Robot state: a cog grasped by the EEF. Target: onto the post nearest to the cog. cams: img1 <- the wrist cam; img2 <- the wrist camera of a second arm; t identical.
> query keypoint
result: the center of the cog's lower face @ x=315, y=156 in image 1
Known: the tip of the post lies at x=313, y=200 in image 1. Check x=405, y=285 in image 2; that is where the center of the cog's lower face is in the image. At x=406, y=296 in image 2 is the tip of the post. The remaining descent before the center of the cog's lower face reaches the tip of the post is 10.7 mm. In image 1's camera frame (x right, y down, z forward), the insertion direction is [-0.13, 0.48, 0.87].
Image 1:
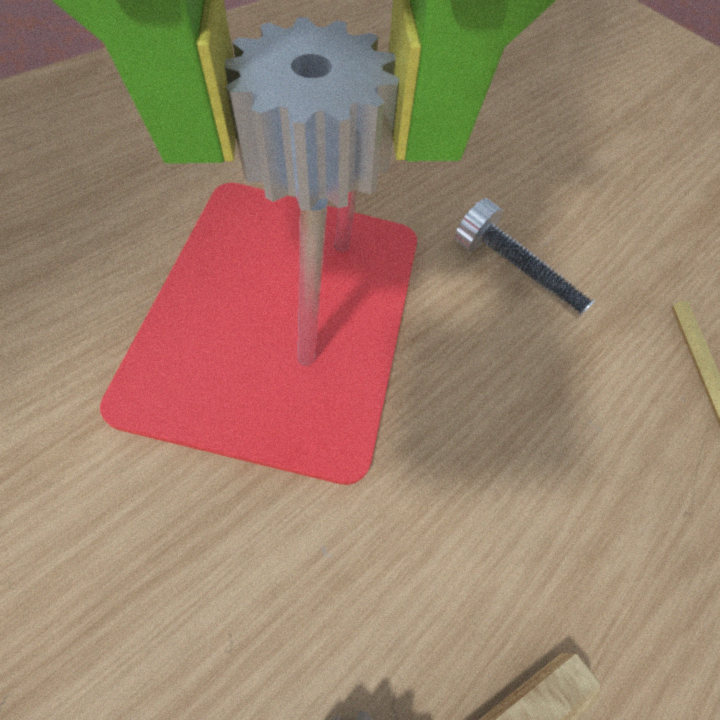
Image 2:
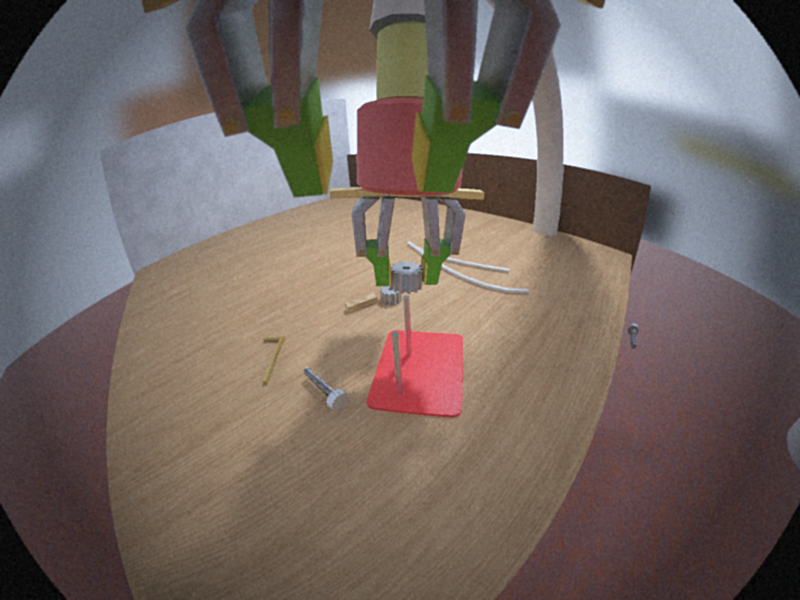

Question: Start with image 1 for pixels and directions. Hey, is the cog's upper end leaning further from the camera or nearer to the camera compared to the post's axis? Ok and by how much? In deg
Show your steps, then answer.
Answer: If it were straight, the cog would be seen about 52° from end-on
It's seen about 51° from end-on
Its upper end leans 52 - 51 = 1° nearer to the camera, so its leading end points further from the camera
Final answer: 1° nearer
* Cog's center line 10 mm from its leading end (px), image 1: x=313, y=105
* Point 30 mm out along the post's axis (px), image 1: x=321, y=46
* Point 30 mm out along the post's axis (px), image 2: x=404, y=264
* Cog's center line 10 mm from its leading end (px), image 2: x=406, y=275
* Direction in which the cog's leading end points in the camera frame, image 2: [-0.02, 0.85, 0.52]
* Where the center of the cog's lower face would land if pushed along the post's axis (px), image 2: x=406, y=296
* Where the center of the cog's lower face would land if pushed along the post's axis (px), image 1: x=313, y=200
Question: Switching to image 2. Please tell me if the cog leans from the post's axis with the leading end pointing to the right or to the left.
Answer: Left
